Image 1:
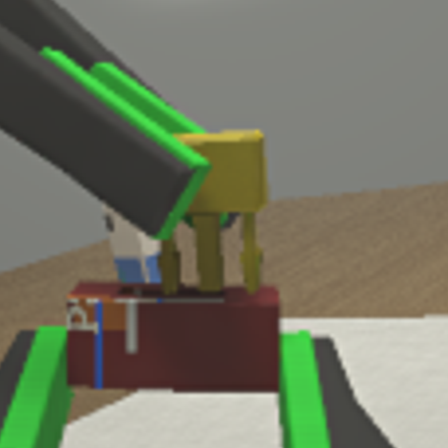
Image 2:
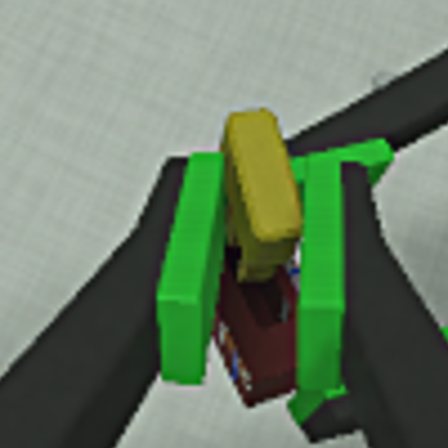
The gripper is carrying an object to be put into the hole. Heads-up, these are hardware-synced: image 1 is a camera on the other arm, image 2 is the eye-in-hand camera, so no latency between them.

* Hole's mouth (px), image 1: (172, 292)
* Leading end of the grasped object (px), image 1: (212, 289)
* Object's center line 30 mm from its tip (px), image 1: (201, 143)
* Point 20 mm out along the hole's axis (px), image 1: (172, 197)
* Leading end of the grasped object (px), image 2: (243, 237)
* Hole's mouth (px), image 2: (253, 276)
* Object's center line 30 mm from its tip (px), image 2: (264, 174)
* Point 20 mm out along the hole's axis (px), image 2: (261, 233)
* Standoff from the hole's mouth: 1.2 mm
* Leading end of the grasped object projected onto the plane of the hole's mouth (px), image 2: (243, 239)
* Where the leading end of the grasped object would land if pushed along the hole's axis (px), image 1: (212, 295)
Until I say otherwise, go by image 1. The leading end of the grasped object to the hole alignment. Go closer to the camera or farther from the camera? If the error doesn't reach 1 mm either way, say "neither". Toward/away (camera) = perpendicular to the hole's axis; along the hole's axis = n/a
Farther
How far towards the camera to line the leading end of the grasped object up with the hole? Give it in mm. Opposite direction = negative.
-1.6
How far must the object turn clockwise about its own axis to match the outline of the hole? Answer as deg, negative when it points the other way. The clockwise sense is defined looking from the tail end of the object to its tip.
-9
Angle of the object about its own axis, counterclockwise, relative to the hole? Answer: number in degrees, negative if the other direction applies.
-9
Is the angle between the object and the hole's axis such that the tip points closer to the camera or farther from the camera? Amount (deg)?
Farther, 2 degrees
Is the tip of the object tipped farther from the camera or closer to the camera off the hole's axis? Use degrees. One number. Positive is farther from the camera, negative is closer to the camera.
2
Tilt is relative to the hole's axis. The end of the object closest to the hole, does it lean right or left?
It leans right.
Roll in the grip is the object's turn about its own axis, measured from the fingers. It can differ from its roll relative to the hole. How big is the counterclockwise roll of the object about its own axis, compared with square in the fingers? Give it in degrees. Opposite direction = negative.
16
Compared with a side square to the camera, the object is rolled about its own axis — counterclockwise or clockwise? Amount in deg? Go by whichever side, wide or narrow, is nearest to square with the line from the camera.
Clockwise, 12 degrees
